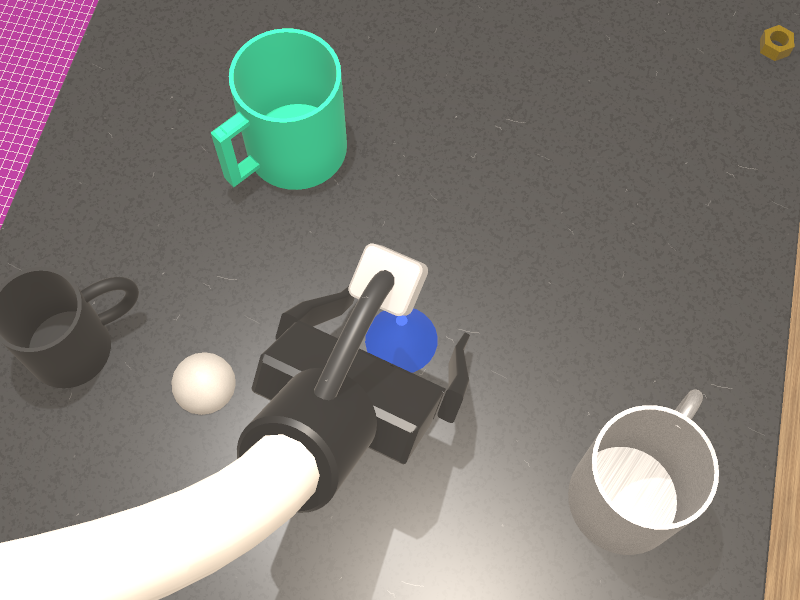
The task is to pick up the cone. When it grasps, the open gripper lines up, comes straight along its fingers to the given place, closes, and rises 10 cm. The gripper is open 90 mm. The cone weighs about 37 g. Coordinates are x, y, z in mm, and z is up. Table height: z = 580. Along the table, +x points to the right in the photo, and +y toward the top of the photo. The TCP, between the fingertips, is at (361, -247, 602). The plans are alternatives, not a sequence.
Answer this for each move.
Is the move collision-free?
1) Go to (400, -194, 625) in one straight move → Yes.
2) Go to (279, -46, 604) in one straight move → No.
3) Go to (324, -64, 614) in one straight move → No.
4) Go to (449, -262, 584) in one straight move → No.
